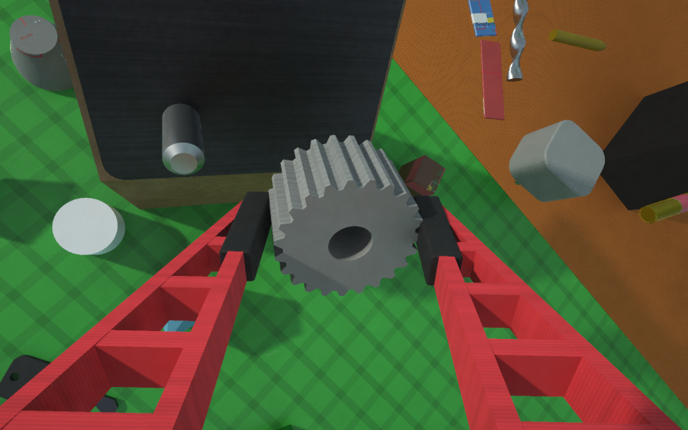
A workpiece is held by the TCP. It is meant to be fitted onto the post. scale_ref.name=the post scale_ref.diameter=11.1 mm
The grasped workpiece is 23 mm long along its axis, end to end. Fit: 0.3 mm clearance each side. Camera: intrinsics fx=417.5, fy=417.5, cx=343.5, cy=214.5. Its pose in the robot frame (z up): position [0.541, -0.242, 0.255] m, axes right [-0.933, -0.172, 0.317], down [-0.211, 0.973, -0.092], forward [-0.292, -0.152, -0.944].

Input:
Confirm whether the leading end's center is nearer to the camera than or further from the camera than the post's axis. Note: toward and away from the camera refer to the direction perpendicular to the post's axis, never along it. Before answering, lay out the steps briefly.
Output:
Leading end at (334, 194), post at (184, 163)
Gap along the axis ≈ 12.1 mm
Pushed straight on, it lands at (323, 169)
Its miss has a component of 37.3 px further from the camera
Scale that way ≈ 2.7 px/mm
Offset = 37.3 / 2.7 = 13.8 mm
Answer: Further

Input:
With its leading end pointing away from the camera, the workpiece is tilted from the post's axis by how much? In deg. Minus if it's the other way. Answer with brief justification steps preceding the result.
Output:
If it were straight, the workpiece would be seen about 44° from end-on
It's seen about 36° from end-on
Its back end leans 44 - 36 = 8° nearer to the camera, so its leading end points further from the camera
Answer: +8

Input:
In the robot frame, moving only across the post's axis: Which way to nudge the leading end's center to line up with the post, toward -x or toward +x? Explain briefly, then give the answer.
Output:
Move to the right ≈ -39.0 mm, along [-0.89, -0.43, 0.17]
Move further from the camera ≈ -13.8 mm, along [-0.41, 0.56, -0.72]
x: -39.0 × -0.89 + -13.8 × -0.41 = 40.4 mm
Answer: +x

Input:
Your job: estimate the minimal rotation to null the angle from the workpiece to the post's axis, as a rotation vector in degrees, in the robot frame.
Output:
[-4, -6, 5]

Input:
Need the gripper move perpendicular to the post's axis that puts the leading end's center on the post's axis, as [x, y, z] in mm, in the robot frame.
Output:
[40.2, 9.1, 3.5]

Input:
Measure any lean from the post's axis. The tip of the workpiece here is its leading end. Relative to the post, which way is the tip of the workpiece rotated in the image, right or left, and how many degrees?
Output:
Right, 5 degrees

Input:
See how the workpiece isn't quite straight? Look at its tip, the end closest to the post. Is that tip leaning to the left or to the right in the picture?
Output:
Right
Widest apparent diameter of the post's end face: 27 px
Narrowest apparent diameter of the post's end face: 21 px
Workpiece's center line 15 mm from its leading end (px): (344, 225)
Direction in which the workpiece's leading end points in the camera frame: [-0.20, -0.60, 0.77]
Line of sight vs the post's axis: 36°
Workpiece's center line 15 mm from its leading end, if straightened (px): (349, 229)
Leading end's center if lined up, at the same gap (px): (185, 191)
